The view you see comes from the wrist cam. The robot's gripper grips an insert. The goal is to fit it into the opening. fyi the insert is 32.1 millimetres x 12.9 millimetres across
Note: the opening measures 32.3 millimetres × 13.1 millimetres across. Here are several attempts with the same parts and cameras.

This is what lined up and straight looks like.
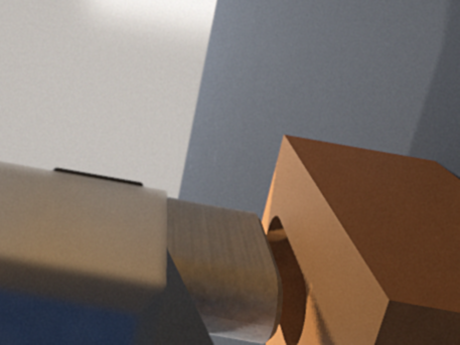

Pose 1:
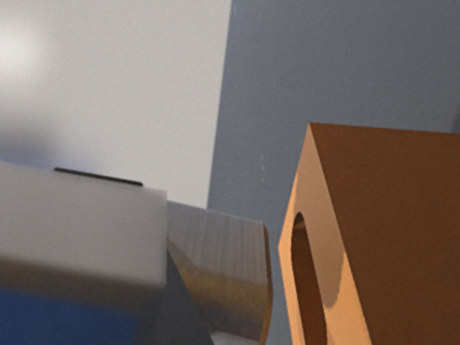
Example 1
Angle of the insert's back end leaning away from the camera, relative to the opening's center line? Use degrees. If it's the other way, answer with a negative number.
1.7
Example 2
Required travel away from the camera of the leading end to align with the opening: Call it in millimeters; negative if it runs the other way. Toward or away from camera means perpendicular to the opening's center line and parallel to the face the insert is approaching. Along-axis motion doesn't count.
0.0
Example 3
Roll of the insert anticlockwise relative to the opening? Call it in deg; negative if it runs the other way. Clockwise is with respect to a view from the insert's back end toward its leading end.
18.4
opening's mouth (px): (306, 288)
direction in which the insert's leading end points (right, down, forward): [0.97, 0.20, -0.14]

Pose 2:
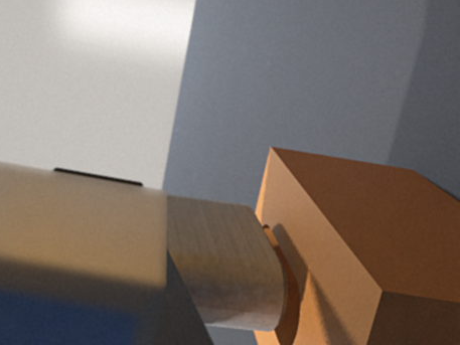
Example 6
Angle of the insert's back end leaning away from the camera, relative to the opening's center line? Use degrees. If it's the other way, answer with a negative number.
-2.9
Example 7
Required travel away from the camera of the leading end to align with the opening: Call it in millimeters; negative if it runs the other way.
1.6
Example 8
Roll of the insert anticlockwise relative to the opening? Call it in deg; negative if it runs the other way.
-2.9
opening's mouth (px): (273, 280)
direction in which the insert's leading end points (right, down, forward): [0.99, 0.15, 0.09]
